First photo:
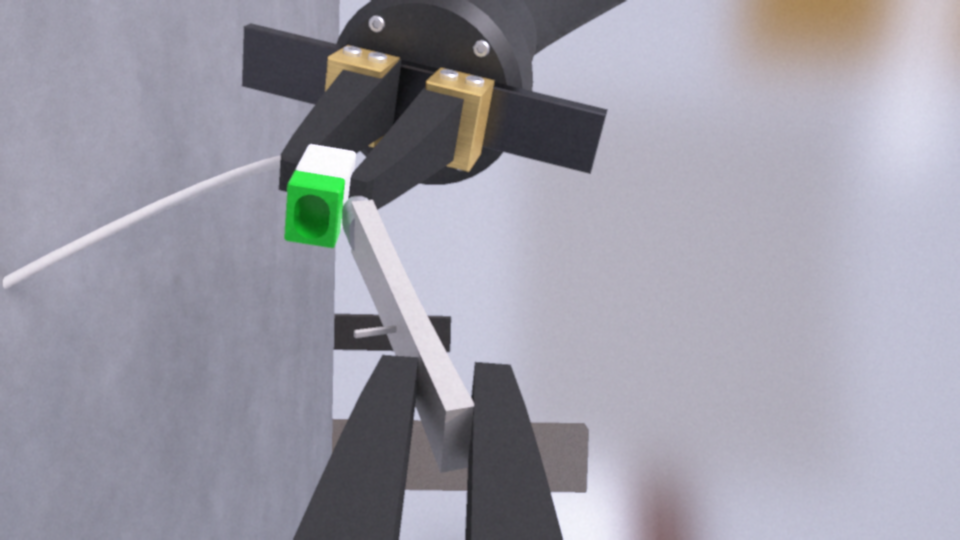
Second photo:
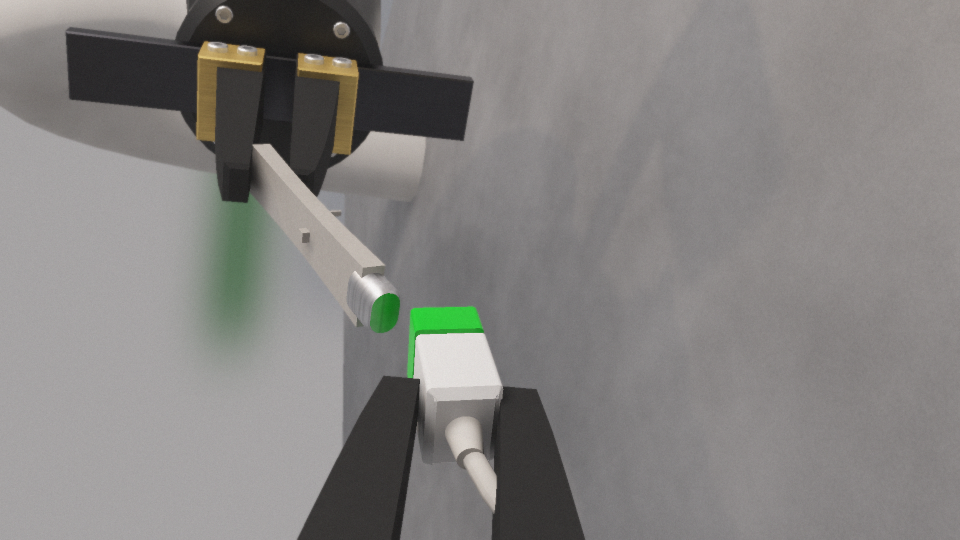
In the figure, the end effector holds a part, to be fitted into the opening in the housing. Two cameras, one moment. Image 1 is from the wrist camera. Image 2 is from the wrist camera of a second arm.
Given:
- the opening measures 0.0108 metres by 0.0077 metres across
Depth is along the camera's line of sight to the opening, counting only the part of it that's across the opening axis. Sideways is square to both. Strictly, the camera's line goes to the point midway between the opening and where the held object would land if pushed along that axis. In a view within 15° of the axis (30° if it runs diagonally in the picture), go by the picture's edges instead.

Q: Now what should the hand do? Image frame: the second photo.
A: Tilt the part's back end 20° to the right and 5° away from the viewer, pivoting on its leading end. Twist it 5° clockwise, as seen from its back end. Shift the part 9 mm to the right and 6 mm away from the viewer. Then slide it straight in.
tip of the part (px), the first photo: (355,213)
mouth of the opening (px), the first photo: (311,217)
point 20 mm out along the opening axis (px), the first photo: (291,261)
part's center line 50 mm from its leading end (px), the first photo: (419,354)
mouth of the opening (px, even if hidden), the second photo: (441,341)
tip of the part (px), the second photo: (385,313)
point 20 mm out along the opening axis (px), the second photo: (427,284)
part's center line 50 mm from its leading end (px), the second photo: (288,201)
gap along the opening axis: 3 mm
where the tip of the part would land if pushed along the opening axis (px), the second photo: (386,322)
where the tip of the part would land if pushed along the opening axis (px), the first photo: (357,207)
